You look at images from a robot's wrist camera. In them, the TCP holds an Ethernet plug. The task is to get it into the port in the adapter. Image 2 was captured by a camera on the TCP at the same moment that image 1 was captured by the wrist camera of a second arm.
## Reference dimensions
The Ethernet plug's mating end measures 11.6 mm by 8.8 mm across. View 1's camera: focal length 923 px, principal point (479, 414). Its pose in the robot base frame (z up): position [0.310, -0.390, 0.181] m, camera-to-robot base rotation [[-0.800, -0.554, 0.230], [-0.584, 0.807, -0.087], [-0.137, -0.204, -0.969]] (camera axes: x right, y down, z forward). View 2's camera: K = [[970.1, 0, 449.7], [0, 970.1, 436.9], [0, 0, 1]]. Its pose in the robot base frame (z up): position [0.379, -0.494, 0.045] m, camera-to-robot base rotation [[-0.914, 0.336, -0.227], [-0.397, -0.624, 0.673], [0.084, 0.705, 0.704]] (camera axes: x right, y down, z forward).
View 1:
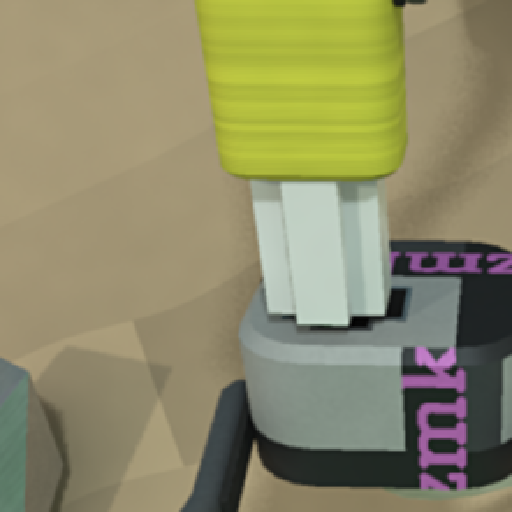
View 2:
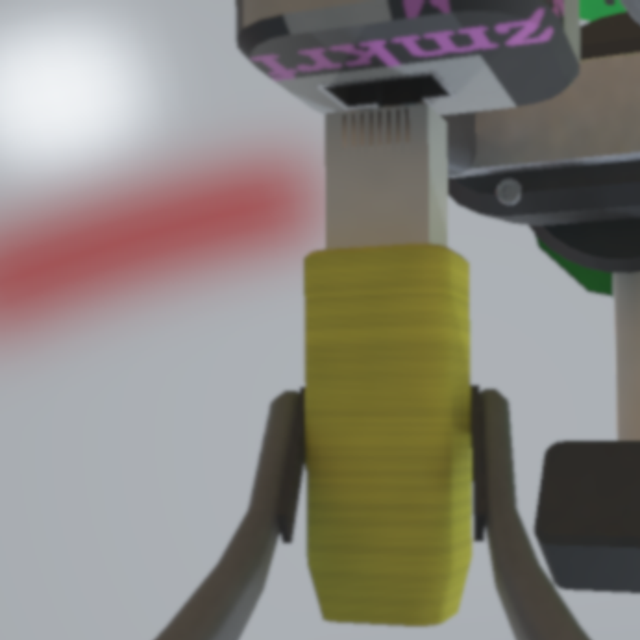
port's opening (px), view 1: (349, 302)
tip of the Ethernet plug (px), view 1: (331, 301)
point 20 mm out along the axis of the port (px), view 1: (333, 113)
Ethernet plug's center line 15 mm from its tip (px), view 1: (318, 158)
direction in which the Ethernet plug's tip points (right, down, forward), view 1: [0.00, 0.83, 0.56]
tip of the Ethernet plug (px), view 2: (386, 116)
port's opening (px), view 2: (387, 91)
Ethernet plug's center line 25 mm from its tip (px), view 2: (388, 348)
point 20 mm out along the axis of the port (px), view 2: (390, 282)
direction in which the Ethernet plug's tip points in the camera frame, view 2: [-0.01, -1.00, -0.01]
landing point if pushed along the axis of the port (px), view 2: (386, 101)
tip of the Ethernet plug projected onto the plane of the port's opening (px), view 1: (333, 315)

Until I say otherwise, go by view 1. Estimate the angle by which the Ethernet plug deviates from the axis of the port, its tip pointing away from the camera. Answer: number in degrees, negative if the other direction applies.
0

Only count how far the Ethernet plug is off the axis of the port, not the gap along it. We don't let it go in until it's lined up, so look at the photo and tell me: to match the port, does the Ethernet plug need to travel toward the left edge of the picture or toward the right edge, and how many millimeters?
Toward the right edge, 1.8 mm

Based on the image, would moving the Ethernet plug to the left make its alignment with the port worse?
Yes

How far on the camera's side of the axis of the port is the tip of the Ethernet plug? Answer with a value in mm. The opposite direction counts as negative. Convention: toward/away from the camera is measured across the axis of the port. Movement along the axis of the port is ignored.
2.6

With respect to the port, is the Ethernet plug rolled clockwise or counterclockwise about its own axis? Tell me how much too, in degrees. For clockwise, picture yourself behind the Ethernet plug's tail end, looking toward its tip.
0 degrees

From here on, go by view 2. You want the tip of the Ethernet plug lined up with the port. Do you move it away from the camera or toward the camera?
toward

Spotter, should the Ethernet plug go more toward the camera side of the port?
Yes
